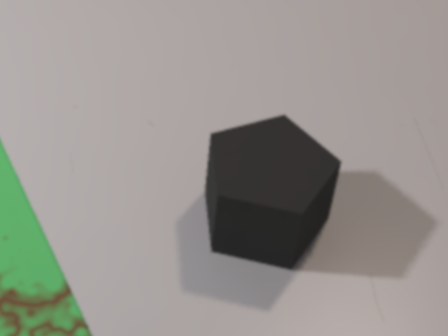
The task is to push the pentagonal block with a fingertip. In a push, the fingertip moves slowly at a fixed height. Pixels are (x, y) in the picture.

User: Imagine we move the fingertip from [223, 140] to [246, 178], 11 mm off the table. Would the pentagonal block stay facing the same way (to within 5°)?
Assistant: Yes.
